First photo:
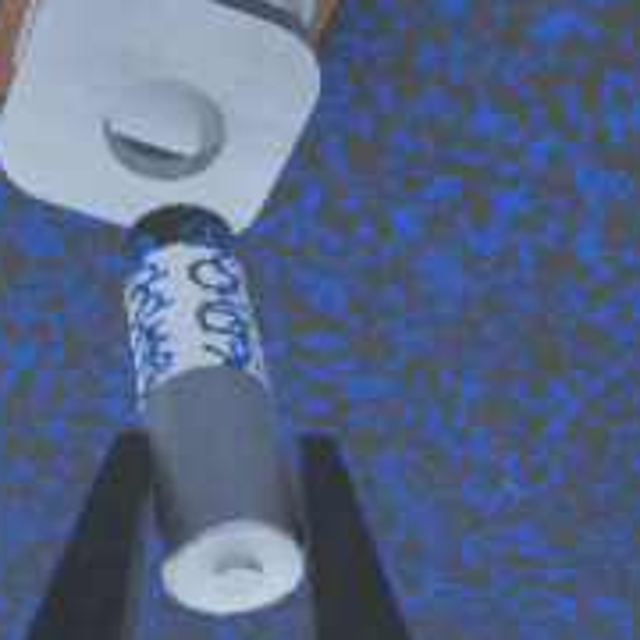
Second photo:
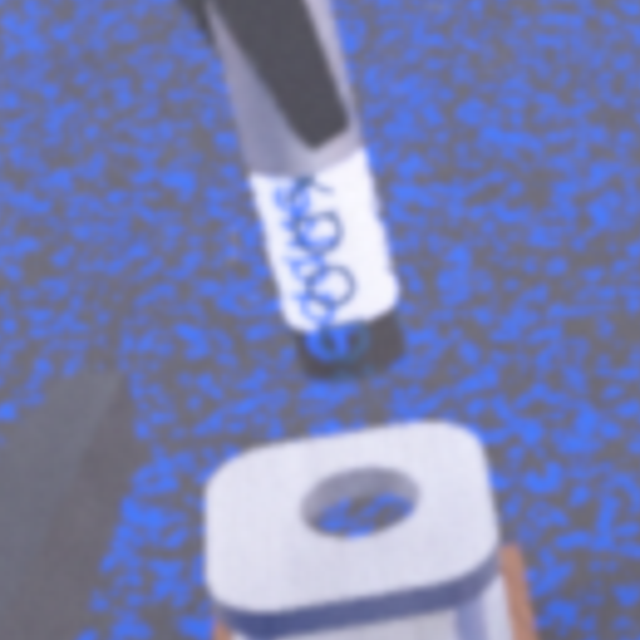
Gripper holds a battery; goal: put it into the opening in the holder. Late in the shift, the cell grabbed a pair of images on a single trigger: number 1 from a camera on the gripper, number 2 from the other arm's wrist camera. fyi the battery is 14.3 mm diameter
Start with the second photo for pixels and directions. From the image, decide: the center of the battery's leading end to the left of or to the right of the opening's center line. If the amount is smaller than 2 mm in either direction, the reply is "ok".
right

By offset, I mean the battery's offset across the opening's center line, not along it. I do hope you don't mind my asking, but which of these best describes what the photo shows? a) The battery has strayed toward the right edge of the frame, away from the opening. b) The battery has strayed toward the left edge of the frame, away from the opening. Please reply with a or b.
a

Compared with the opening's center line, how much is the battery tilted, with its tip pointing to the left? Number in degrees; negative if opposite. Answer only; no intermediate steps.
-3

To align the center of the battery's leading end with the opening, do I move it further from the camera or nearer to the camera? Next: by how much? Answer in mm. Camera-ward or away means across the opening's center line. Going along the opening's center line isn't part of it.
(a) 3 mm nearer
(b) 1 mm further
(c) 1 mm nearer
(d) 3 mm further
a

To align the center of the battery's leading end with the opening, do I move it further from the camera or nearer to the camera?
nearer

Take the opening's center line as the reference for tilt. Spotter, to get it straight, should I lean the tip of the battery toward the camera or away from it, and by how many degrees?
Away from the camera, 8°

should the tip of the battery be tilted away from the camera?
yes
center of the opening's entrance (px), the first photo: (165, 131)
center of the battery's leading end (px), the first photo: (177, 248)
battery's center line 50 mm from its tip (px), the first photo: (237, 571)
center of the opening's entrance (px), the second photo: (359, 501)
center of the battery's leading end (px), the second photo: (354, 360)
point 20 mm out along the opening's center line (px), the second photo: (336, 373)
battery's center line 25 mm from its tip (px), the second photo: (311, 180)
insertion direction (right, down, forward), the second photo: [0.07, 0.85, 0.52]
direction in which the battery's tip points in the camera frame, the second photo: [0.16, 0.90, 0.40]
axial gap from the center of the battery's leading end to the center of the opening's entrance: 19 mm
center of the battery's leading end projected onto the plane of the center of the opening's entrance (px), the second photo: (376, 484)
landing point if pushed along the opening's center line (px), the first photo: (183, 153)
